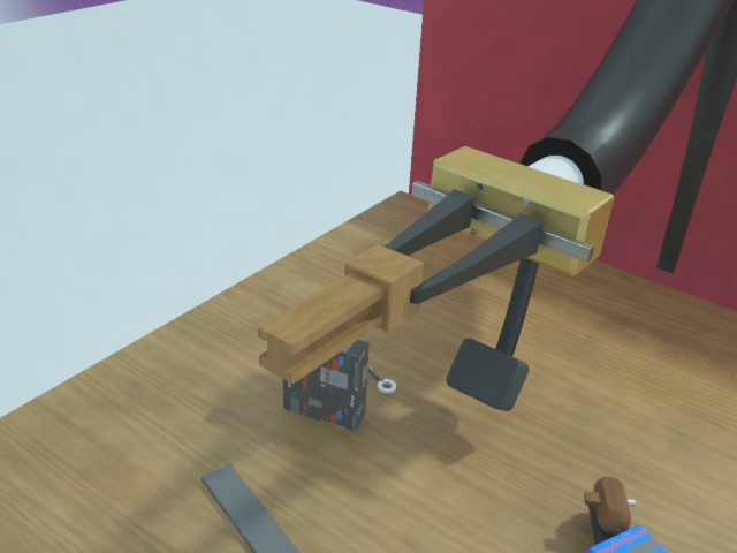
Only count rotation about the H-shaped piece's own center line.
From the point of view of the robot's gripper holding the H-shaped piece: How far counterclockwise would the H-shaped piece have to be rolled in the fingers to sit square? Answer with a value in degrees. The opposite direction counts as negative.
+2
